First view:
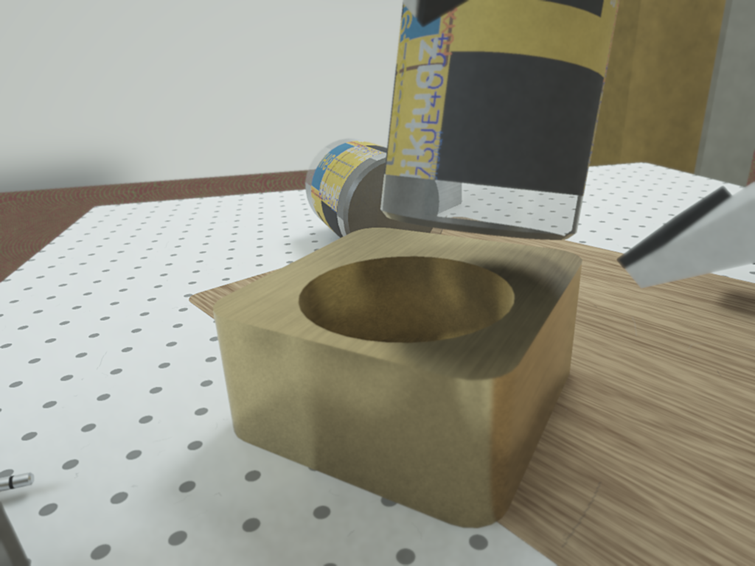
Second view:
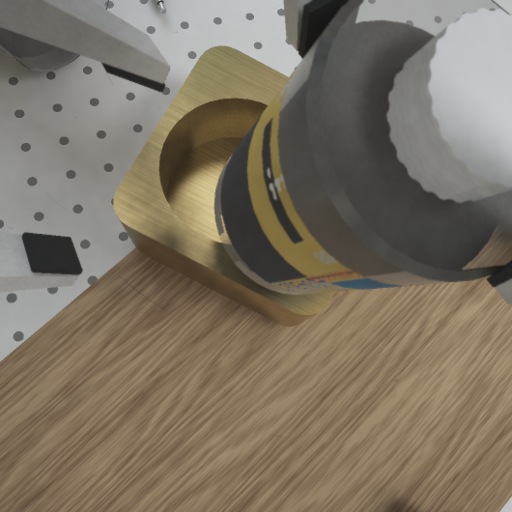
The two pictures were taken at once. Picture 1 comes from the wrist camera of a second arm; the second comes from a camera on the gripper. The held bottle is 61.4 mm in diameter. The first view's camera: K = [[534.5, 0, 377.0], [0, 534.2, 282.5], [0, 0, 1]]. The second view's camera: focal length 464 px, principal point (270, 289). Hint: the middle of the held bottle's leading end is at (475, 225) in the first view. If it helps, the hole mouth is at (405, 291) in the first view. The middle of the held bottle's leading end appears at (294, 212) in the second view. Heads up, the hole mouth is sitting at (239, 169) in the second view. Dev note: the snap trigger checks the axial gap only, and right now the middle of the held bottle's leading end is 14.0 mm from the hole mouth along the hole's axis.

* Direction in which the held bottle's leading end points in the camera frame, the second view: [-0.31, 0.04, 0.95]
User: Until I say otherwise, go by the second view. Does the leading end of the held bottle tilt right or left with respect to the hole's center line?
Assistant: Left
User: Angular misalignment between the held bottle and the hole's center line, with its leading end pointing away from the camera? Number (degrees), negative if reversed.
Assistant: 5
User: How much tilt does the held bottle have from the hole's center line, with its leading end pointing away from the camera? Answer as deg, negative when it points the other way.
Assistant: 5
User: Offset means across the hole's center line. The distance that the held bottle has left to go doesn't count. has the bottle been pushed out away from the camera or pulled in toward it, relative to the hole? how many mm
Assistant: pulled in toward the camera, 16.5 mm
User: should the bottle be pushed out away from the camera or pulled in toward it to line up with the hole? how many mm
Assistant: pushed out away from the camera, 16.5 mm
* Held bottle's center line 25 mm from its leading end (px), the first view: (486, 145)
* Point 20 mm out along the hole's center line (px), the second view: (242, 145)
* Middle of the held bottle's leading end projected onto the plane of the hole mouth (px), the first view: (473, 266)
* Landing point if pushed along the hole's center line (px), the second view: (288, 224)
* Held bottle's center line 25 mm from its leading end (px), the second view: (322, 196)
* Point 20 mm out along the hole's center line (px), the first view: (403, 227)
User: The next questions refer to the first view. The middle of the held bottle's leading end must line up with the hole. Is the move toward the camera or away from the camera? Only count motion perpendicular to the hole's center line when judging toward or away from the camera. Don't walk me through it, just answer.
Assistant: Toward
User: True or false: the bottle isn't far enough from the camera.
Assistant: False
